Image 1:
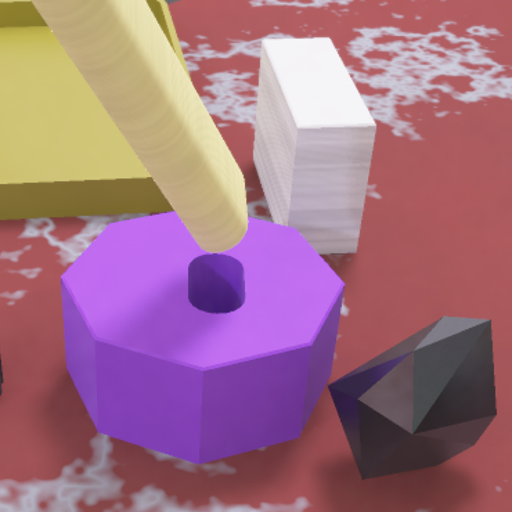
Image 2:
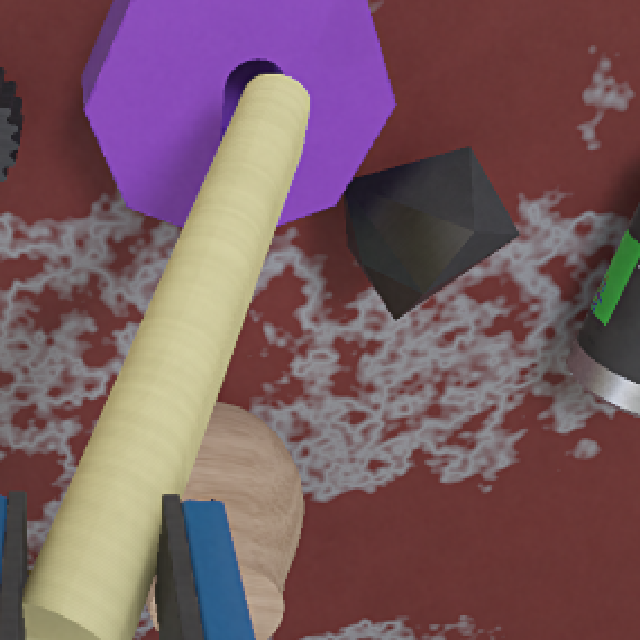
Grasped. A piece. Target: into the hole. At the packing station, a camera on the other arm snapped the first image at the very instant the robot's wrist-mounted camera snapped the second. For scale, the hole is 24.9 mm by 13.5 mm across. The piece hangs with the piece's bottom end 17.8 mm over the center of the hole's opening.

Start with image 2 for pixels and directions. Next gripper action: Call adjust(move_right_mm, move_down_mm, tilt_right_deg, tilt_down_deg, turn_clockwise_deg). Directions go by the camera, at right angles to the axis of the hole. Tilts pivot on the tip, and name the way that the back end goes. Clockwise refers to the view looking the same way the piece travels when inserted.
adjust(0.1, 4.0, 22, -22, -1)

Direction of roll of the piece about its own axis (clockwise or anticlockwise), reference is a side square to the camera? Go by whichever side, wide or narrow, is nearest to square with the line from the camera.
anticlockwise
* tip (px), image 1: (219, 208)
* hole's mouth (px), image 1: (216, 282)
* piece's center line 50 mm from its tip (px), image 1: (127, 59)
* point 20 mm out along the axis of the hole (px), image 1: (220, 209)
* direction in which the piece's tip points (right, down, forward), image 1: [0.39, 0.41, 0.82]
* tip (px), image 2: (273, 123)
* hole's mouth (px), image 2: (253, 114)
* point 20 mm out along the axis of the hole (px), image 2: (273, 146)
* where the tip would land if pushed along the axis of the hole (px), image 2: (254, 96)
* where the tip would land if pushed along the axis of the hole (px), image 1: (216, 272)

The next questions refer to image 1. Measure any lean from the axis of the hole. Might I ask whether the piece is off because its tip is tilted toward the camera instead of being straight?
No

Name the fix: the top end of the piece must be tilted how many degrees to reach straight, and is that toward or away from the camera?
23.8 degrees away from the camera
